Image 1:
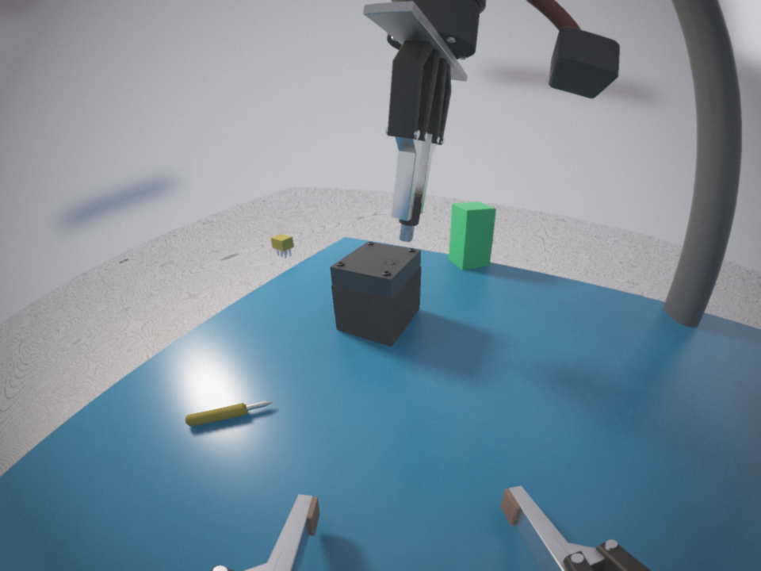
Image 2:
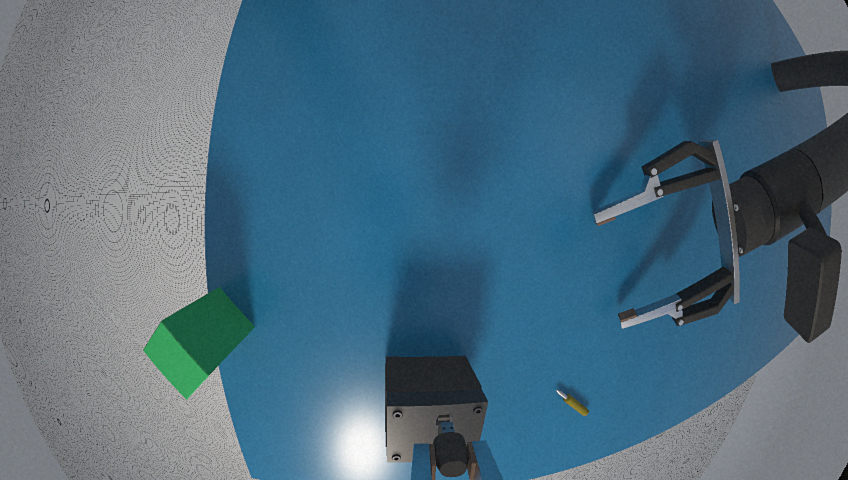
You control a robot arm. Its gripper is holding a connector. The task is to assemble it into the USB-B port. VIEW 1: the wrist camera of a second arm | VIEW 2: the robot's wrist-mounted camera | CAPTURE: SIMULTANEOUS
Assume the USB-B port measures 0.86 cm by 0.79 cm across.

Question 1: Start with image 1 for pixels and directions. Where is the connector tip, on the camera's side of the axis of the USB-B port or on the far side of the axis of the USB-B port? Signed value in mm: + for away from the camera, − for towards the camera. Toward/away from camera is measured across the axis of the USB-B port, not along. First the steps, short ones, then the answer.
Image 1: tip at [406, 240], USB-B port at [391, 262]
Image 2: tip at [446, 427], USB-B port at [443, 419]
Let g be the gap along the axis, d the offset away from image 1's camera, and s the offset to the right in image 1
s ≈ 10.4 mm
In image 1 it looks 15.0 mm out along the axis: 0.91 g + 0.41 d - 0.01 s = 15.0
In image 2 it looks 0.1 mm across the axis (right is positive): -0.99 d - 0.13 s = 0.1
Solving: g = 17.3 mm, d = -1.5 mm
So: -1.5
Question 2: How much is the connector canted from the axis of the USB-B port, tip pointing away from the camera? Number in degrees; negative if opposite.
-2
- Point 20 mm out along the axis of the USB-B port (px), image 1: [390, 235]
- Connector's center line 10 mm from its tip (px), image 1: [408, 226]
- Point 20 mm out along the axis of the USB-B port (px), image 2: [450, 444]
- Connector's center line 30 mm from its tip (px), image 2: [453, 467]
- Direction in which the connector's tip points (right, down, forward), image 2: [-0.01, 0.00, 1.00]
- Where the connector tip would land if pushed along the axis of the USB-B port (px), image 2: [440, 406]
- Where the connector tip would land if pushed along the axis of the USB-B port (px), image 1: [405, 263]
